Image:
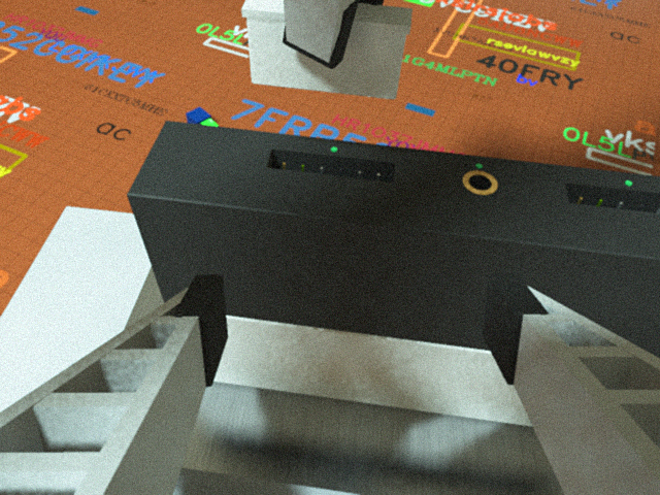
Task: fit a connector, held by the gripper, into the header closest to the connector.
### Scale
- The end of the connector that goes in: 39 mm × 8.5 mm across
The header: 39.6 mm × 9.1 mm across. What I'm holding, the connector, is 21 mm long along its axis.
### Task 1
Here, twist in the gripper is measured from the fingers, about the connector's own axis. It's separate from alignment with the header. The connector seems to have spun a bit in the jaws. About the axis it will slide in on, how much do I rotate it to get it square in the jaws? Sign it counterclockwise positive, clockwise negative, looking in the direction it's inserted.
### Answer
-20°
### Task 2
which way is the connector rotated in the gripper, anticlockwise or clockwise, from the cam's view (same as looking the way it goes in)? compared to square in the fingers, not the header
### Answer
anticlockwise
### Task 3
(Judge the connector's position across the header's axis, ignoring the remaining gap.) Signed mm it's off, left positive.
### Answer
2.9 mm
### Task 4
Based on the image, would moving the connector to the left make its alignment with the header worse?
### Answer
Yes
